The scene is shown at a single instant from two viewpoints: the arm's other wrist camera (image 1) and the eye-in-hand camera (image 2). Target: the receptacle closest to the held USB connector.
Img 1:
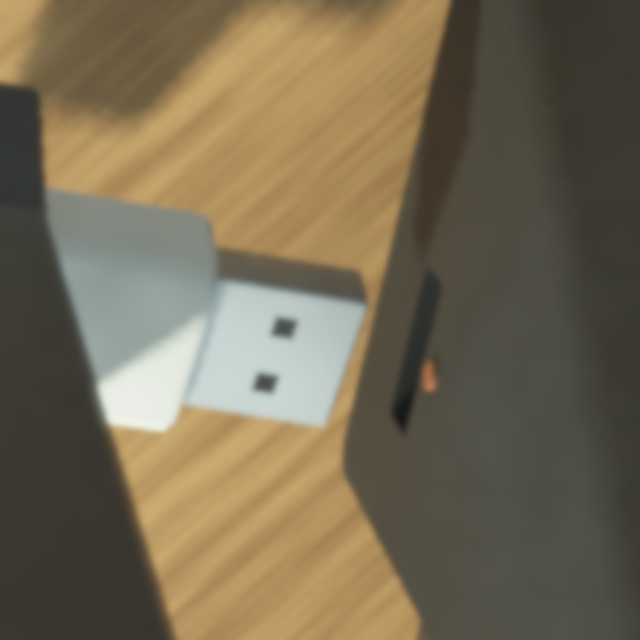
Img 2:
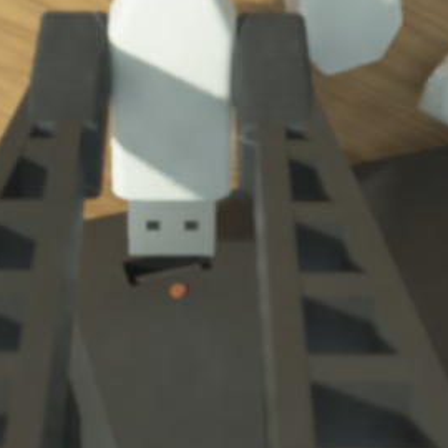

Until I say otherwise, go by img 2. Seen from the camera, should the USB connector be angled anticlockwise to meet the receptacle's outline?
Yes

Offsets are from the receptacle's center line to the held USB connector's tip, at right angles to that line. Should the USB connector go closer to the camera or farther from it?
Farther

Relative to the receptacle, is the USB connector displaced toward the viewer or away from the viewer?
Toward the viewer

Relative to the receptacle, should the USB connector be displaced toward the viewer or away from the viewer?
Away from the viewer

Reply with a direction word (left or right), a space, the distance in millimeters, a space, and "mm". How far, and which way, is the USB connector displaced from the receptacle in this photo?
right 0.7 mm
